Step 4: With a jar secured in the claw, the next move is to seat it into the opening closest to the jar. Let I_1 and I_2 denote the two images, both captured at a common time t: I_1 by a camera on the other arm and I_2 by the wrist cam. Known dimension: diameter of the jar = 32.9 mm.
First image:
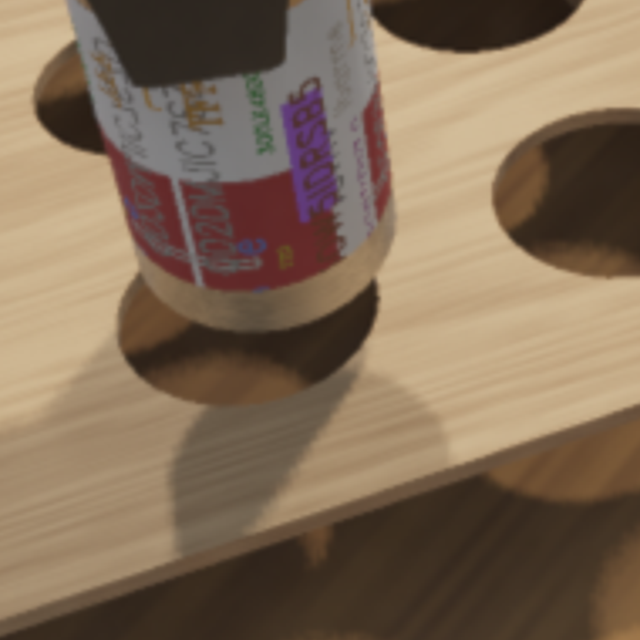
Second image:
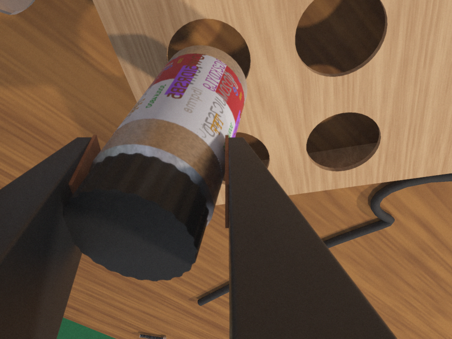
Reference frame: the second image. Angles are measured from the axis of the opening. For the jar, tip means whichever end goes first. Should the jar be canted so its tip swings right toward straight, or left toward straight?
Left
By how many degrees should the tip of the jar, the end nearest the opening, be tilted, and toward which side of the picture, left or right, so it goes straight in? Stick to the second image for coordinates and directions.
8.2° to the left
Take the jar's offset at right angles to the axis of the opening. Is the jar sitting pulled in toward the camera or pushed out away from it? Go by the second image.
Pushed out away from the camera, 4.2 mm.
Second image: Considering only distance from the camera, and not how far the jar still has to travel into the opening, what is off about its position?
It is too far from the camera
